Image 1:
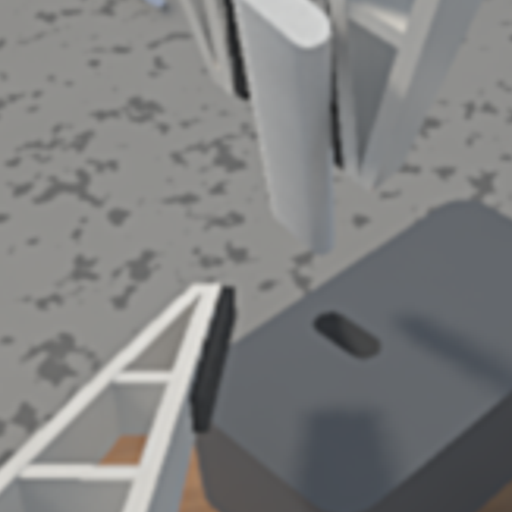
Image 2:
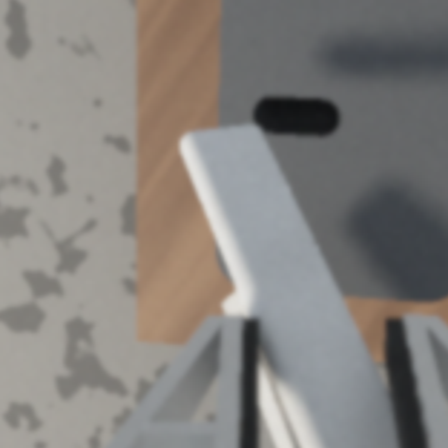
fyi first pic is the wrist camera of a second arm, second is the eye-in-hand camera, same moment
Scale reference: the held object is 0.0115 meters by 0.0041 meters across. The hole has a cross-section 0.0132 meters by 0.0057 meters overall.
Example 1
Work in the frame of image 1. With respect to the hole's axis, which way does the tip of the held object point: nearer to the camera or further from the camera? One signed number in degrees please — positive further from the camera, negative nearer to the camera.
34.2
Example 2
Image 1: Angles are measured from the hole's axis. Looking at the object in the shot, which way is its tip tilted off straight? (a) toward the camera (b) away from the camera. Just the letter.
b
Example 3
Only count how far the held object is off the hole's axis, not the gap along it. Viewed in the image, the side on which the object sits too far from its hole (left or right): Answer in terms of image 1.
Left
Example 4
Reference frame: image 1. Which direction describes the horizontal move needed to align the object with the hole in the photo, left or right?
Right
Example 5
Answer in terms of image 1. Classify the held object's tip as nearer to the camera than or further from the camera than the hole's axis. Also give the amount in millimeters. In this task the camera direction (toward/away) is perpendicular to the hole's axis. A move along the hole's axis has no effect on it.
5.2 mm further
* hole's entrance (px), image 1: (347, 334)
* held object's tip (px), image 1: (303, 226)
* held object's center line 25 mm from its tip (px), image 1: (297, 169)
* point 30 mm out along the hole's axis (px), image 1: (342, 182)
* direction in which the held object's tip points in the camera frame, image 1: [-0.04, 0.21, 0.98]
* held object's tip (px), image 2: (221, 140)
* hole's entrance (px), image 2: (296, 116)
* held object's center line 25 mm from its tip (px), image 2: (270, 251)
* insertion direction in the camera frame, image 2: [0.16, -0.33, 0.93]
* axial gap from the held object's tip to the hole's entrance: 18.4 mm
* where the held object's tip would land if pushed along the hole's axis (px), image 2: (244, 119)
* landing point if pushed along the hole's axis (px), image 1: (309, 314)
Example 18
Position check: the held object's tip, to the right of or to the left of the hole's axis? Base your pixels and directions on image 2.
left
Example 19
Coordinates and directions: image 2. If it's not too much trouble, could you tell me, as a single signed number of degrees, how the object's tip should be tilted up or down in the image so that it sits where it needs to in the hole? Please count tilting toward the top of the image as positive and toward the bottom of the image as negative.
-23.2°
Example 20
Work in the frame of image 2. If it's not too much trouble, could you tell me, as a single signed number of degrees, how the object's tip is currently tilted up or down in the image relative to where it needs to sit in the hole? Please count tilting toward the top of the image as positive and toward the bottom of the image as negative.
+23.2°
